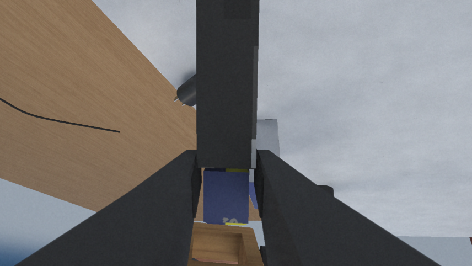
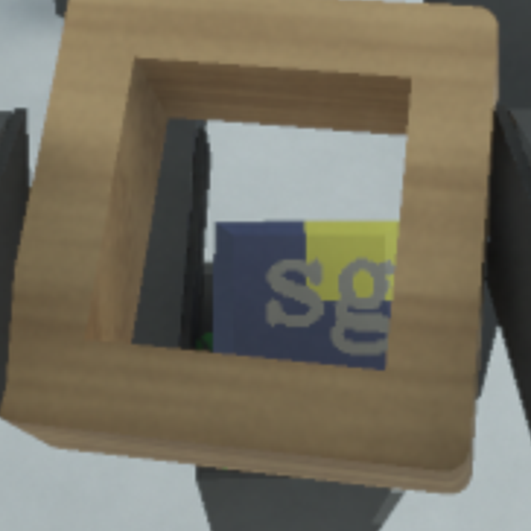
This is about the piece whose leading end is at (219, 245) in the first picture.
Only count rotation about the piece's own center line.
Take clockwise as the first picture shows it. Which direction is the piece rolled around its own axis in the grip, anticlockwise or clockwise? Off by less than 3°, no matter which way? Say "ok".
anticlockwise
